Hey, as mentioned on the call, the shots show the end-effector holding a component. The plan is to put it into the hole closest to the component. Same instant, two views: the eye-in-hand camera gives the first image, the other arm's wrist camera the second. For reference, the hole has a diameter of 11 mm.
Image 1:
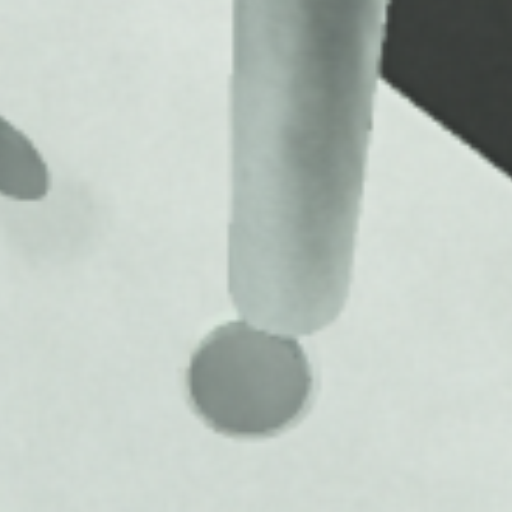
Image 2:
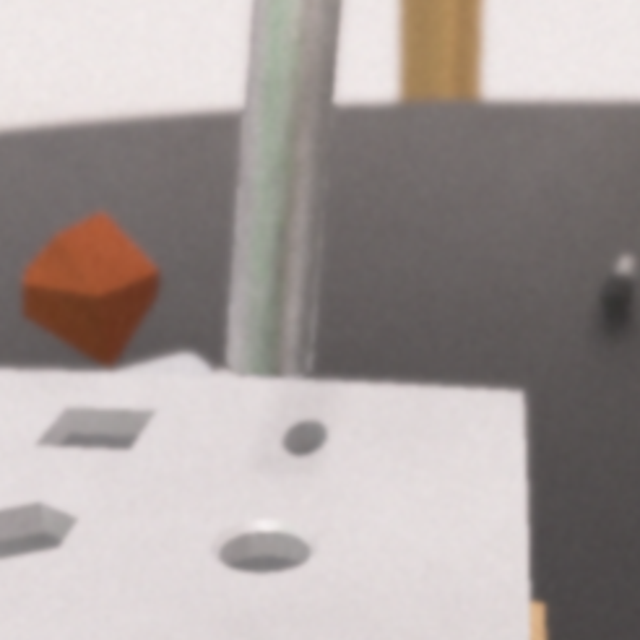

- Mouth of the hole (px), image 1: [250, 372]
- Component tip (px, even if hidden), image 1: [288, 287]
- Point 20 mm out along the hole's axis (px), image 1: [266, 301]
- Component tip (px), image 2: [268, 370]
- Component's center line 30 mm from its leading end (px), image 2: [289, 95]
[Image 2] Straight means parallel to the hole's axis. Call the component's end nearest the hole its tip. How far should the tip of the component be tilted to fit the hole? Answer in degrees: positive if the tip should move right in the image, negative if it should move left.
+5.3°
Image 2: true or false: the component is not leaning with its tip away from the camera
true
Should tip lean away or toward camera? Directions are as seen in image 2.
away
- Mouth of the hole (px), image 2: [264, 545]
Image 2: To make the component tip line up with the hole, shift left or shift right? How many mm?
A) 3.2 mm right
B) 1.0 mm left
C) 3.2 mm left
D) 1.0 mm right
B
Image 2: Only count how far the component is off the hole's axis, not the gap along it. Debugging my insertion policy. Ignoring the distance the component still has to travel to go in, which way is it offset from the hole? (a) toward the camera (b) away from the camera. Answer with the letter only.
a
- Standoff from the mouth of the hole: 22.6 mm
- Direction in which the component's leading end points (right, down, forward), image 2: [-0.08, 0.92, 0.38]
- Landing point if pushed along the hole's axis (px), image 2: [273, 550]
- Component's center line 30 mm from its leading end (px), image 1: [304, 74]
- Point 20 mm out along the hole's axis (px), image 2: [259, 388]
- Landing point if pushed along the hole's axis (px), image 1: [267, 369]
